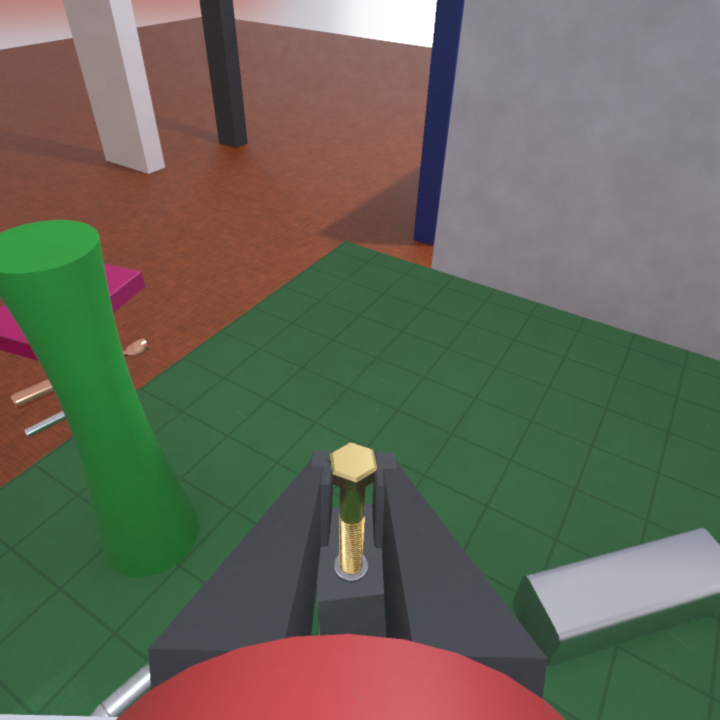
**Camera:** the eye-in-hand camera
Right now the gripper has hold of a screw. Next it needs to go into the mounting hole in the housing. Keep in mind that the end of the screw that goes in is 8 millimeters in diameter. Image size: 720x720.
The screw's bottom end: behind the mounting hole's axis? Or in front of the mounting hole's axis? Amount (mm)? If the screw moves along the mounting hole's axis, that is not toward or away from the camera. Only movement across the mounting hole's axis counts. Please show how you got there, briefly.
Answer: Tip at (350, 564), mounting hole at (351, 563)
Gap along the axis ≈ 11.0 mm
Pushed straight in, it lands at (350, 580)
Its miss has a component of 16.8 px toward the viewer
Scale that way ≈ 2.61 px/mm
Offset = 16.8 / 2.61 = 6.4 mm
Answer: 6.4 mm in front

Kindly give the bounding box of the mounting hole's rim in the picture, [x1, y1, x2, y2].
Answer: [339, 553, 362, 574]

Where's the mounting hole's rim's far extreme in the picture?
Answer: (351, 553)

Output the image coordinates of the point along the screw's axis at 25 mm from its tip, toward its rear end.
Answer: (351, 522)

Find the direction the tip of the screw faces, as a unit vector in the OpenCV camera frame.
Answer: [-0.03, 0.77, 0.64]

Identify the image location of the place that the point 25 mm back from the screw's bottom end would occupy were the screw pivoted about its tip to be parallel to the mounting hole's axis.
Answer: (351, 522)
